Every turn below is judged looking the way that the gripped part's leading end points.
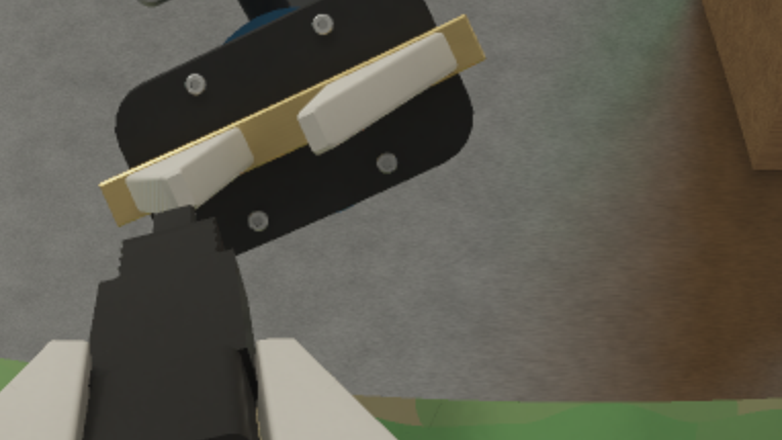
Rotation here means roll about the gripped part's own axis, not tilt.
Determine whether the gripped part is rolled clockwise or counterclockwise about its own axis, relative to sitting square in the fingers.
counterclockwise
